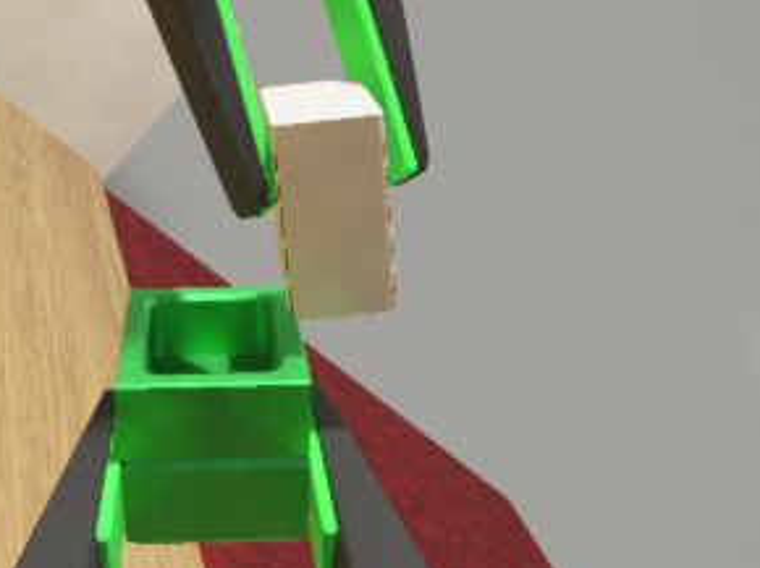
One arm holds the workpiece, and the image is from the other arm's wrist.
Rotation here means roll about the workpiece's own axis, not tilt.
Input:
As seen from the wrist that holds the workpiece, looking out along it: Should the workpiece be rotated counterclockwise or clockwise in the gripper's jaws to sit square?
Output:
Counterclockwise
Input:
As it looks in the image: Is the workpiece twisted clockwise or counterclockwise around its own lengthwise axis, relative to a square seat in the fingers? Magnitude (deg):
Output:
Clockwise, 18°
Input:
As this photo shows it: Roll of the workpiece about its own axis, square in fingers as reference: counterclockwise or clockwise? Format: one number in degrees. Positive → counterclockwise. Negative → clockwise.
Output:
-18
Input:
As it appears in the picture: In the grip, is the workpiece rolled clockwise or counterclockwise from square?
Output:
Clockwise
